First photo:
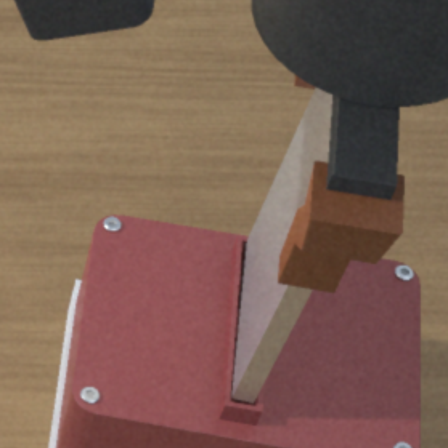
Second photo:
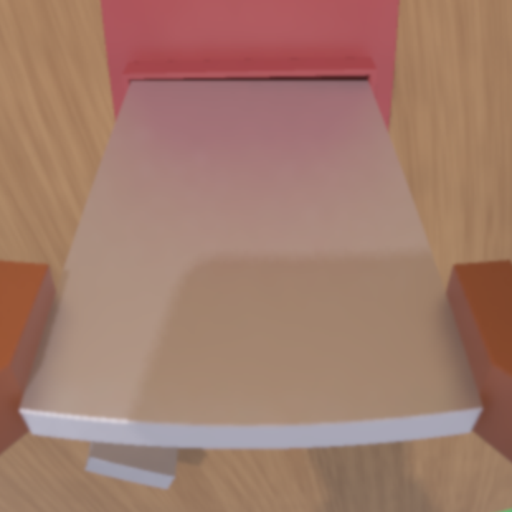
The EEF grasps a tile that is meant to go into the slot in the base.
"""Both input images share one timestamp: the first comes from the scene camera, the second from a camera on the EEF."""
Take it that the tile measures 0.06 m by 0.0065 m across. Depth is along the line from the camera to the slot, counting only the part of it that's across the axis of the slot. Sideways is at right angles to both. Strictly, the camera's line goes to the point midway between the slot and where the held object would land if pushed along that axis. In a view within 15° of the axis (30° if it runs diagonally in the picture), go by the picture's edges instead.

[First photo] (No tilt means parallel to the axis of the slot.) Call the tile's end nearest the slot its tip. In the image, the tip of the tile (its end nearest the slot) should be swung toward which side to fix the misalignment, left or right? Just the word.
right
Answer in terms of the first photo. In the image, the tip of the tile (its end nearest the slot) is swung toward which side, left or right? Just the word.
left
